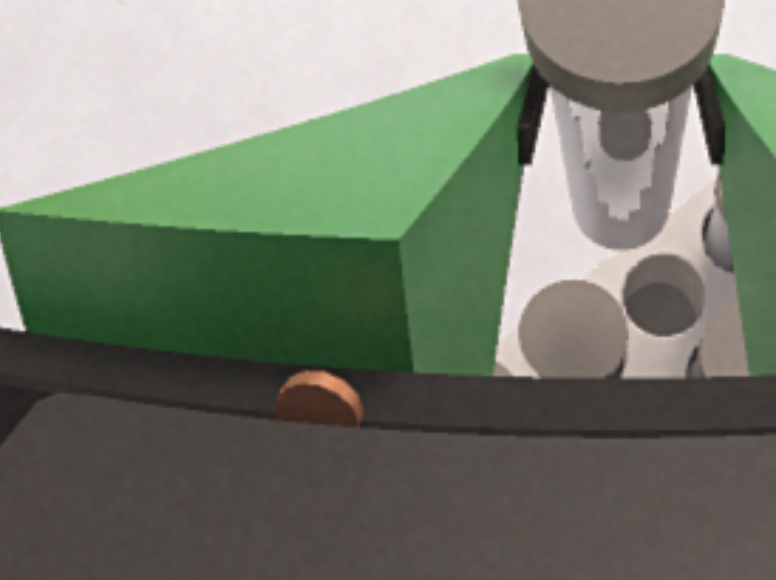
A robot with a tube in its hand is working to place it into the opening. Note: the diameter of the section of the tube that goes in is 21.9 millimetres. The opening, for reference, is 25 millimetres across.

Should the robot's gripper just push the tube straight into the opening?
No. Move the tube 12.9 mm right and 6.8 mm down in the image. Then slide it straight in.

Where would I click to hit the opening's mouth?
(664, 295)

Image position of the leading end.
(621, 203)

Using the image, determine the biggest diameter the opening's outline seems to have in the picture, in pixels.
83 px

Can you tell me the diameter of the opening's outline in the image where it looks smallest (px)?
80 px

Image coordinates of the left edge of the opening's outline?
(622, 295)

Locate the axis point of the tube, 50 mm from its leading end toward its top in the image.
(621, 127)

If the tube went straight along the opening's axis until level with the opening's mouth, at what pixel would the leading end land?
(621, 273)

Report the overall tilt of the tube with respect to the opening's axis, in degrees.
0 degrees
